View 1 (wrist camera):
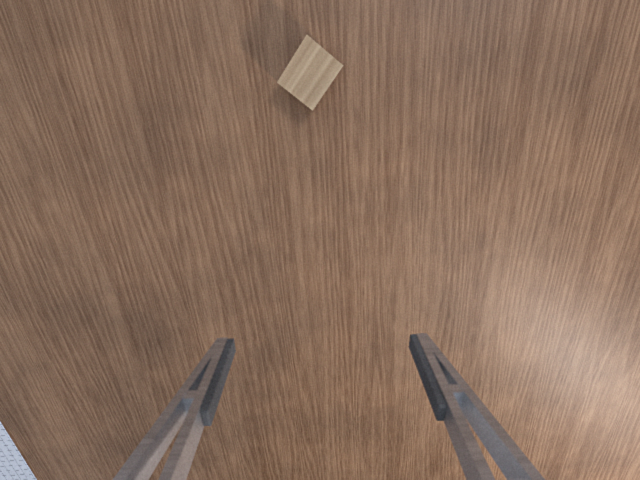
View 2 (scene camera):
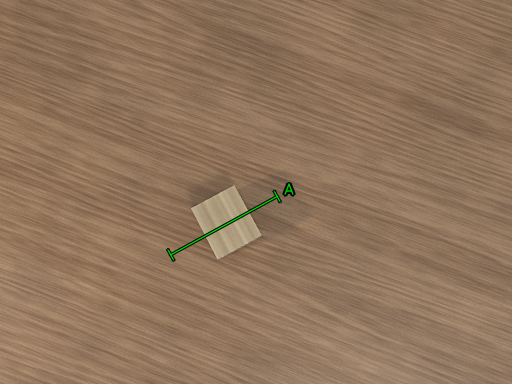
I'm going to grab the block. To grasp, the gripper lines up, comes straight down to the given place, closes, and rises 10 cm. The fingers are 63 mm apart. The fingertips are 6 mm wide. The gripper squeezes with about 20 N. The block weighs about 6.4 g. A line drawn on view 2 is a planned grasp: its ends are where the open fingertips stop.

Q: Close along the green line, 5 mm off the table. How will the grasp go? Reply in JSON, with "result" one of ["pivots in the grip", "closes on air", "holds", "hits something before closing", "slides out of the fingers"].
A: {"result": "holds"}
